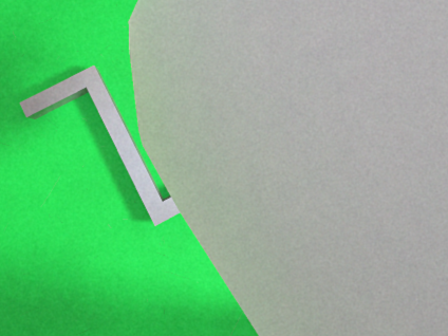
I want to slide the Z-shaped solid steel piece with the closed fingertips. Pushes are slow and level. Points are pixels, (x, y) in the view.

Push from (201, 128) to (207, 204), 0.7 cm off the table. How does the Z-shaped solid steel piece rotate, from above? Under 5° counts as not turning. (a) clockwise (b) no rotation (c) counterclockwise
a
